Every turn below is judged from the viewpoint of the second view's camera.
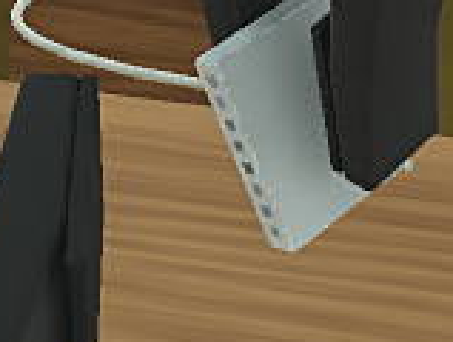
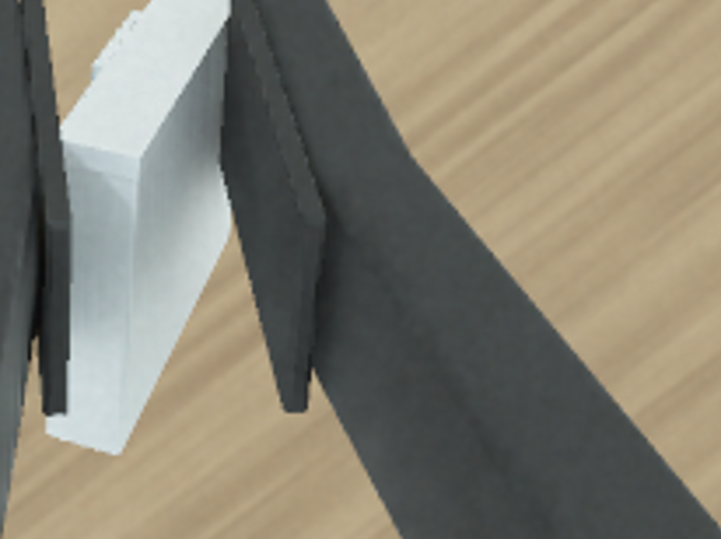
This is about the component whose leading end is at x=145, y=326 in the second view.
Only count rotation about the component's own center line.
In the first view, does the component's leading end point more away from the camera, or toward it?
Toward
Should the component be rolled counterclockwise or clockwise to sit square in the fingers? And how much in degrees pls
Counterclockwise, 23.9°
